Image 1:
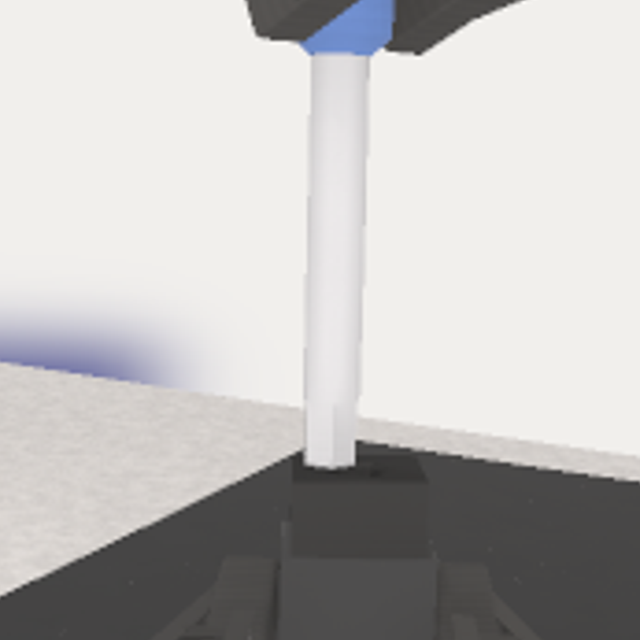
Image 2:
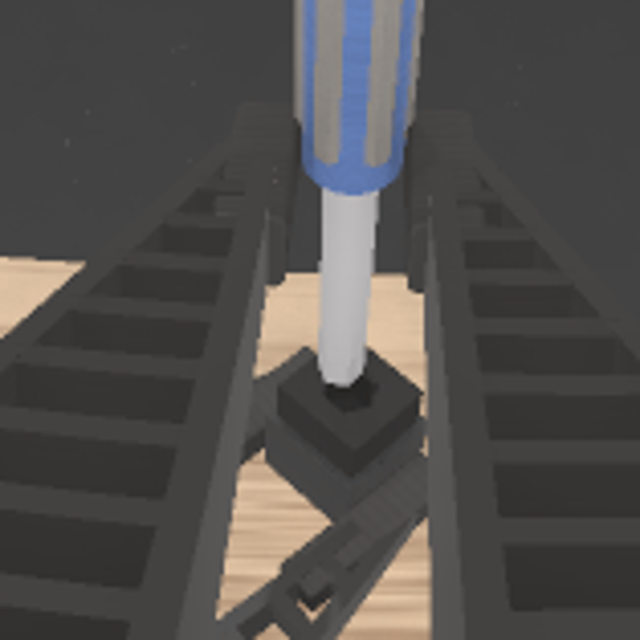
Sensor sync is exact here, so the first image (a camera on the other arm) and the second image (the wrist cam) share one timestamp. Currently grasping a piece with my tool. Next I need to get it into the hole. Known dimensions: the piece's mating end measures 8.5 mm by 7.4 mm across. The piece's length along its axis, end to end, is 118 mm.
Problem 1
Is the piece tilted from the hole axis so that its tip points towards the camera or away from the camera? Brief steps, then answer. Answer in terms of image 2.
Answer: If it were straight, the piece would be seen about 32° from end-on
It's seen about 30° from end-on
Its rear end leans 32 - 30 = 2° towards the camera, so its tip points away from the camera
So: Away

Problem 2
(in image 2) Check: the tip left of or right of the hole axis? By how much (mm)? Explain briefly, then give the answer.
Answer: Tip at (340, 368), hole at (351, 388)
Gap along the axis ≈ 0.5 mm
Pushed straight in, it lands at (340, 370)
Its miss has a component of 12.6 px left
Scale that way ≈ 5.4 px/mm
Offset = 12.6 / 5.4 = 2.3 mm
So: Left, 2.3 mm

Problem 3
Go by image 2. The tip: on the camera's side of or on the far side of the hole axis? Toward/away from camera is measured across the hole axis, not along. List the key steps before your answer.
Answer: Image 2: tip at (340, 368), hole at (351, 388)
Image 1: tip at (329, 463), hole at (357, 468)
Let g be the gap along the axis, d the offset away from image 2's camera, and s the offset to the right in image 2
s ≈ -2.3 mm
In image 2 it looks 3.5 mm out along the axis: 0.52 g + 0.85 d + 0.01 s = 3.5
In image 1 it looks 0.8 mm out along the axis: 0.97 g + 0.17 d + 0.15 s = 0.8
Solving: g = 0.5 mm, d = 3.8 mm
So: Far side
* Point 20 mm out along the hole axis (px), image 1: (360, 336)
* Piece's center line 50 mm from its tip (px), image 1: (338, 129)
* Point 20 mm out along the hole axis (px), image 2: (358, 329)
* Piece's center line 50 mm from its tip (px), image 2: (349, 210)
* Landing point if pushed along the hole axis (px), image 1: (329, 466)

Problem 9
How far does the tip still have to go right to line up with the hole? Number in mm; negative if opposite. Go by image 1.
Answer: 4.3

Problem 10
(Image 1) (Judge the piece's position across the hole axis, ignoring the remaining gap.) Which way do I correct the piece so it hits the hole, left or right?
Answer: right

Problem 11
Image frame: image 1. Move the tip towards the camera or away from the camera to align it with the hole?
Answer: Towards

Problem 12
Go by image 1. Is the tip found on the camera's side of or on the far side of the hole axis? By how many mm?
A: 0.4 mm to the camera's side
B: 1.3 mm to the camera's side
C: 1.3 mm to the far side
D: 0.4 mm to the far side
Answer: C
